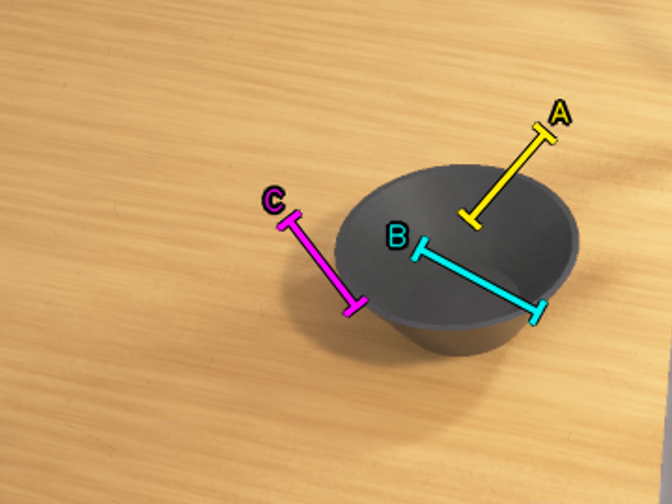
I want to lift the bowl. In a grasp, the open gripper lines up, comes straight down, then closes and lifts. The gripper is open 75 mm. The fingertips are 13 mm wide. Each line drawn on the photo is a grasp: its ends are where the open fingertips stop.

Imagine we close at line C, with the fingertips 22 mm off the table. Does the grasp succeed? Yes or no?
No
